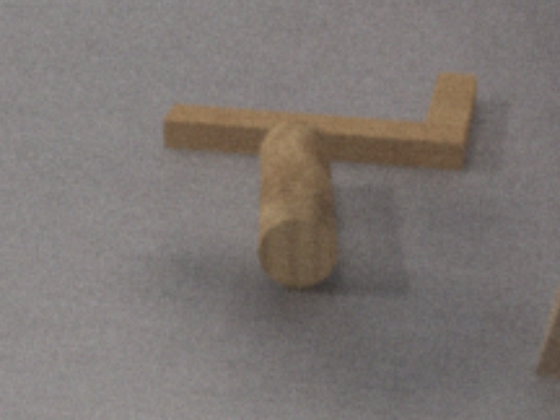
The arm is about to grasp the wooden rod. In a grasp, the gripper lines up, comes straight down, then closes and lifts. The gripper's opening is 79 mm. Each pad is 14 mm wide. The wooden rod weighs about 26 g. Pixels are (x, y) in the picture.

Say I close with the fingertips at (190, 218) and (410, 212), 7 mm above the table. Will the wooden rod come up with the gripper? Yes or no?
Yes
